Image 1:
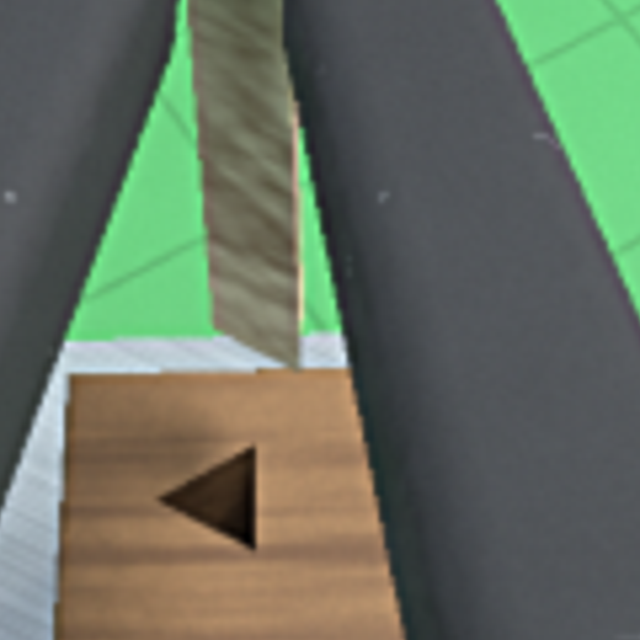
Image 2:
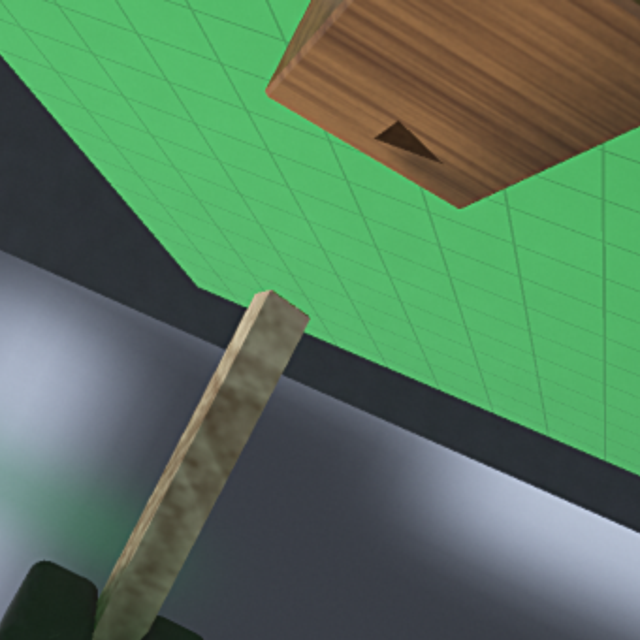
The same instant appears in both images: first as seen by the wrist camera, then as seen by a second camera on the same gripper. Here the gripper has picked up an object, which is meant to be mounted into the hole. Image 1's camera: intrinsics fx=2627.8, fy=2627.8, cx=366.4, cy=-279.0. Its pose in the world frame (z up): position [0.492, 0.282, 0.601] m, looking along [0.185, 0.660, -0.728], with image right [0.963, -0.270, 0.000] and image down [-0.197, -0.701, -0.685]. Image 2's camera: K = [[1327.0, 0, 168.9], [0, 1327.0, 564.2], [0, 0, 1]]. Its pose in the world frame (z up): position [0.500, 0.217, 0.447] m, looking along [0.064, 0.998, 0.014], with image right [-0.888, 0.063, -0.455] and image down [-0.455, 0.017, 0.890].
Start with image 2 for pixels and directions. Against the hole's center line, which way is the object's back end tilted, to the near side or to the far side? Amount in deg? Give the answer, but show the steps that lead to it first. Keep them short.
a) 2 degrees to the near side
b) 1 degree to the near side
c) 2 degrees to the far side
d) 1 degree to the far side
If it were straight, the object would be seen about 79° from end-on
It's seen about 81° from end-on
Its back end leans 81 - 79 = 2° to the far side, so its tip points to the near side
Answer: c

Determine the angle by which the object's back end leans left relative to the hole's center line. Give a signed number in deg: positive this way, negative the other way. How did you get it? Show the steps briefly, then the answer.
Tip at [279, 299]
30 mm back along its center line: [173, 504]
If it were straight, that would be at [174, 504]
The difference has a component of 1.3 px left
At about 7.63 px/mm, that's 1.3 / 7.63 = 0.2 mm
Its back end leans asin(0.2 / 30) = 0° that way
Answer: 0
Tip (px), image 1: [272, 330]
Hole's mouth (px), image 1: [222, 498]
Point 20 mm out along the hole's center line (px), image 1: [213, 383]
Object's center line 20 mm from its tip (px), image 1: [264, 184]
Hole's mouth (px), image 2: [405, 141]
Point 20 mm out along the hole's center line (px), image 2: [334, 279]
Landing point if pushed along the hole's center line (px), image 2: [368, 124]
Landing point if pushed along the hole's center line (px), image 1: [280, 480]
